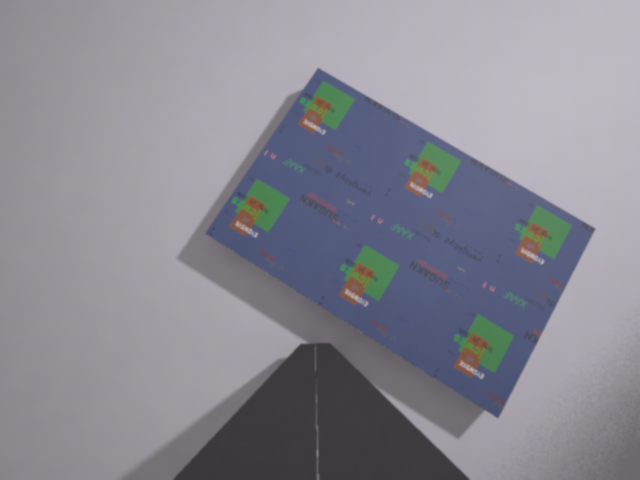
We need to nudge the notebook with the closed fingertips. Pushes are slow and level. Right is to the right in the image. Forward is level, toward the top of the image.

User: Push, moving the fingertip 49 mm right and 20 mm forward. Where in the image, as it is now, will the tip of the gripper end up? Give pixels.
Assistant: (430, 312)

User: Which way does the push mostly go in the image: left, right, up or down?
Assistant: right

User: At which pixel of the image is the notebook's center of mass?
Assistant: (398, 233)

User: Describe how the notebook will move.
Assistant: It slides, and turns counterclockwise by about 20° (seen from above).

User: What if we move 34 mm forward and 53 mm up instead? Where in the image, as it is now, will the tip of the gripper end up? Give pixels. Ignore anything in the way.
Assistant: (316, 270)

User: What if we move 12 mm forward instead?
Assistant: (315, 331)

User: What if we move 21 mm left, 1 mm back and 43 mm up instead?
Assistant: (247, 387)

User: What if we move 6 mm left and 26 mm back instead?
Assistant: (300, 428)
